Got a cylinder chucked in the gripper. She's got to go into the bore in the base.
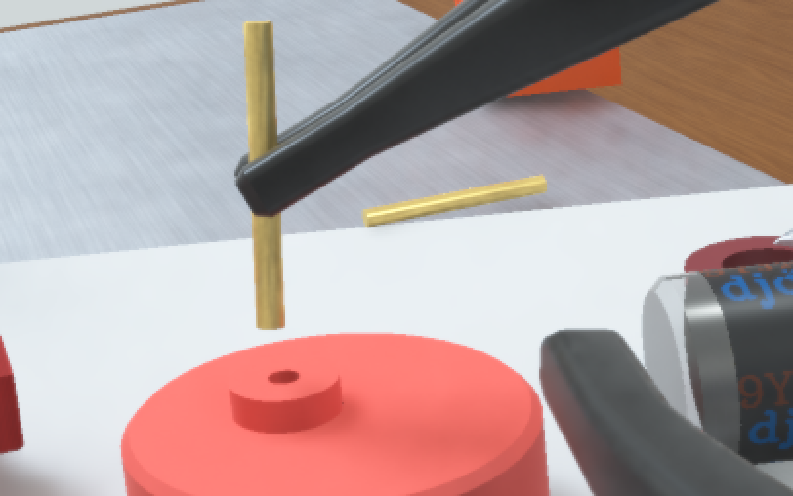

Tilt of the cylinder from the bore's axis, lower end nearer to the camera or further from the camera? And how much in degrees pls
9° nearer
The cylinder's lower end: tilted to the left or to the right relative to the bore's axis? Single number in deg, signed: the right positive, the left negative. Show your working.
Lower end at [270, 326]
30 mm back along its center line: [262, 119]
If it were straight, that would be at [247, 126]
The difference has a component of 15.6 px to the right
At about 7.07 px/mm, that's 15.6 / 7.07 = 2.2 mm
Its rear end leans asin(2.2 / 30) = 4° that way, so its lower end points to the left
Answer: -4
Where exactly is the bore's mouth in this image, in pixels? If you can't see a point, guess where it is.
[283, 377]
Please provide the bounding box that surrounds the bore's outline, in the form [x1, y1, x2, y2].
[267, 370, 300, 384]
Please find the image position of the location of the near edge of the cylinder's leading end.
[271, 330]
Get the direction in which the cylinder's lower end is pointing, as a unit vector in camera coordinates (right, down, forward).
[0.04, 1.00, 0.06]
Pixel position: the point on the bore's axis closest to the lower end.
[277, 322]
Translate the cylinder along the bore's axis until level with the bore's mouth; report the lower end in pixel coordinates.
[277, 381]
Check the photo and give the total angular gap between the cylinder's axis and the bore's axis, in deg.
10
